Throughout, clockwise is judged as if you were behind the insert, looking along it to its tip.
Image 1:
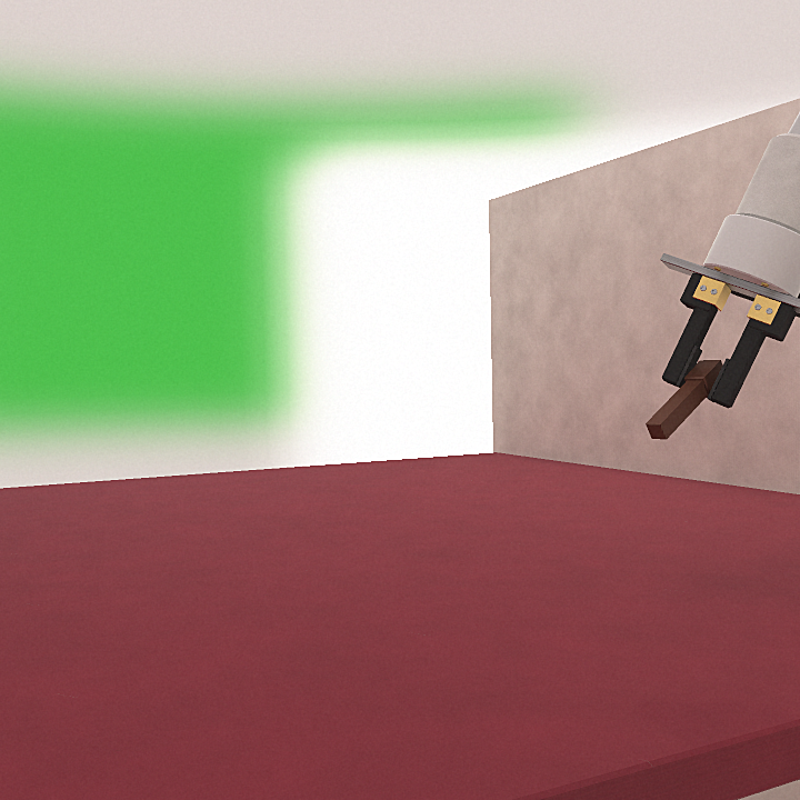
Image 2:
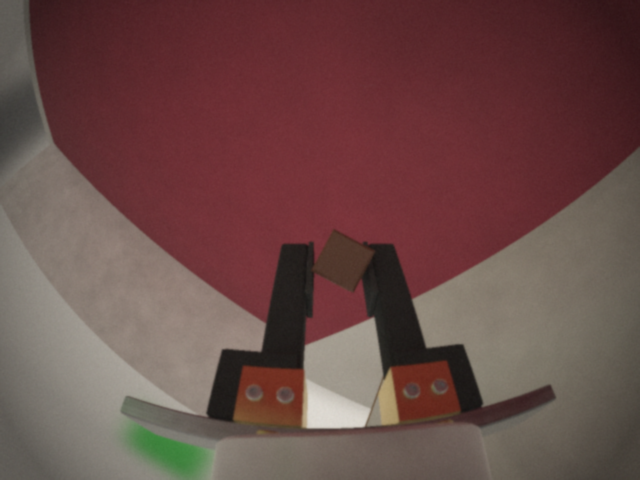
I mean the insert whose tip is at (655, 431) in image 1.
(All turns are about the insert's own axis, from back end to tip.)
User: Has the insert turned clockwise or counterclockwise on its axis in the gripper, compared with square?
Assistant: Clockwise

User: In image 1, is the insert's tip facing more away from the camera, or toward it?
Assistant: Toward

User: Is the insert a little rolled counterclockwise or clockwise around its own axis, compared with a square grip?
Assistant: Clockwise
